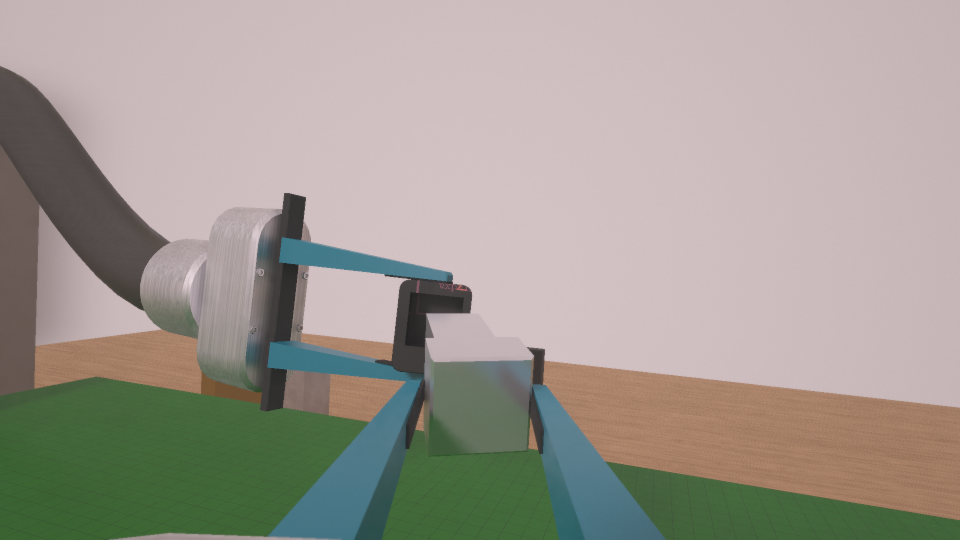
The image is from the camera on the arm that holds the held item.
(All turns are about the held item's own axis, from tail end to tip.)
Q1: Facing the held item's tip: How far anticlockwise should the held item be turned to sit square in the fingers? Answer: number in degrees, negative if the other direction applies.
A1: 0
